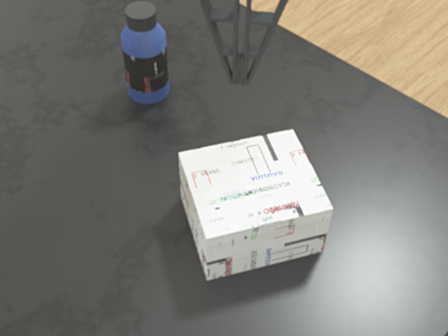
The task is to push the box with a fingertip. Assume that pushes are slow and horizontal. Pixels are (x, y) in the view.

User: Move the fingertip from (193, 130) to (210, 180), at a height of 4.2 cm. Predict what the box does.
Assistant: It slides, and turns counterclockwise by about 15° (seen from above).
